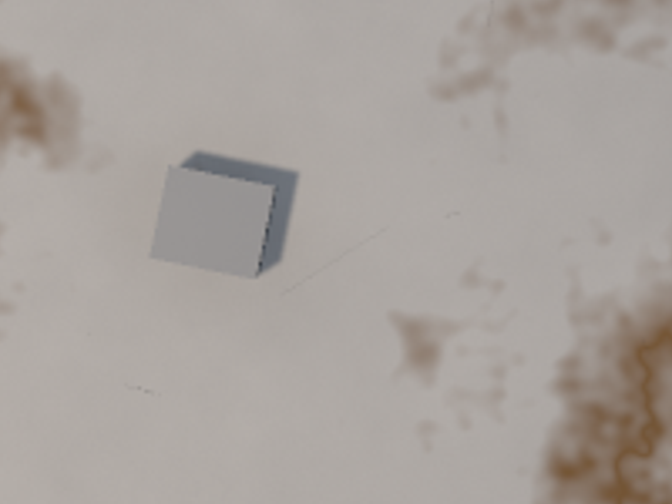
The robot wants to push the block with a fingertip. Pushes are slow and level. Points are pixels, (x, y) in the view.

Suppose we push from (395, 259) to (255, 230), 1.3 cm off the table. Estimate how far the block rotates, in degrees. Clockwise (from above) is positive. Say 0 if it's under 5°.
0
